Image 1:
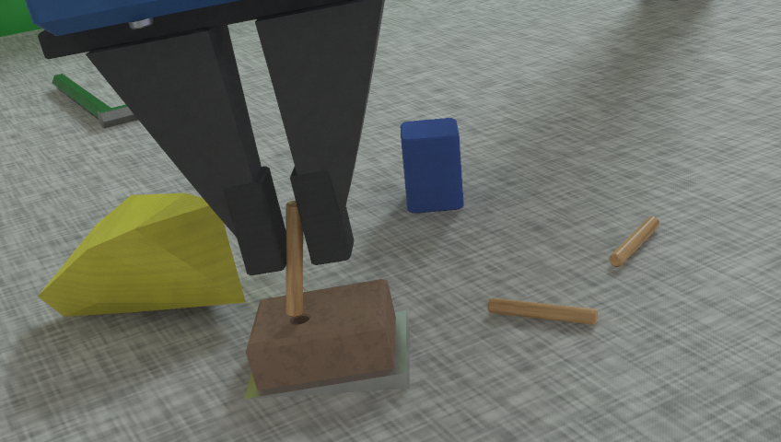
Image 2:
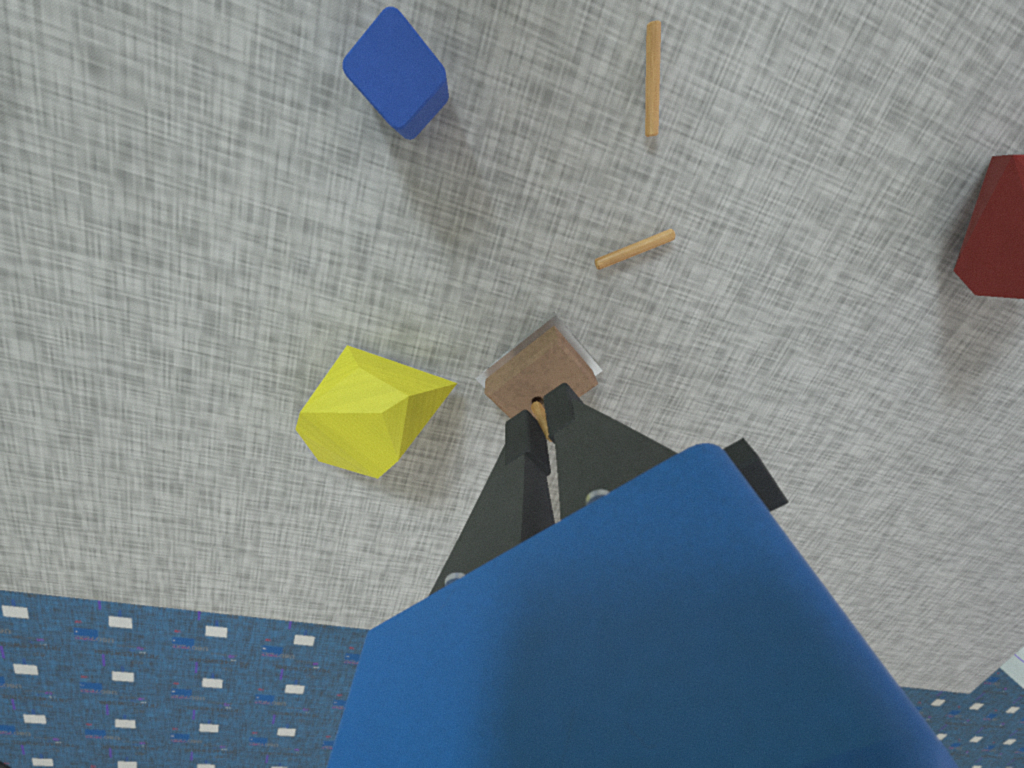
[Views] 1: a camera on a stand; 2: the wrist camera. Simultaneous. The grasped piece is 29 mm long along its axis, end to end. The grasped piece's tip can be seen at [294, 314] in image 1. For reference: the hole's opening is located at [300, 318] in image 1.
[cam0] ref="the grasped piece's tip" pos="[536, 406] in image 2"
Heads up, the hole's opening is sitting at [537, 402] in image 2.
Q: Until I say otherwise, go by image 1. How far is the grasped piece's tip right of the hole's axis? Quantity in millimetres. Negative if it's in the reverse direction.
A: -1.1

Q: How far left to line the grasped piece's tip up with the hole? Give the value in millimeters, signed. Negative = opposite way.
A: -1.1

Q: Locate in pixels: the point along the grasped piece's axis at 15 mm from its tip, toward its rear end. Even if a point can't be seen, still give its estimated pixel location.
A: [294, 257]

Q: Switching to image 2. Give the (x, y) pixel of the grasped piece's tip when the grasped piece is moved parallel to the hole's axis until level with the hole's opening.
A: [535, 404]

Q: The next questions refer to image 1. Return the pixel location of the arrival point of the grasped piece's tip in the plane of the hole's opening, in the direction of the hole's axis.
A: [296, 320]

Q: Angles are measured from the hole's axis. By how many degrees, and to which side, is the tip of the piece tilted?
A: 14° to the left

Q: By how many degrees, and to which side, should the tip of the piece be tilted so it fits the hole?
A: 14° to the right

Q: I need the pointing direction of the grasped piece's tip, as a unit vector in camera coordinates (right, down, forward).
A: [-0.03, 0.95, 0.31]

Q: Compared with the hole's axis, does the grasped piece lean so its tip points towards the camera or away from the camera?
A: towards

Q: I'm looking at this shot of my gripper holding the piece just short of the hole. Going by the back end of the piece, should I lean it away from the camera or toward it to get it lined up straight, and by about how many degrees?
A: Toward the camera, 3°

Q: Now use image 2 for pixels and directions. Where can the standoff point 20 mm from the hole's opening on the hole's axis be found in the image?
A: [542, 433]
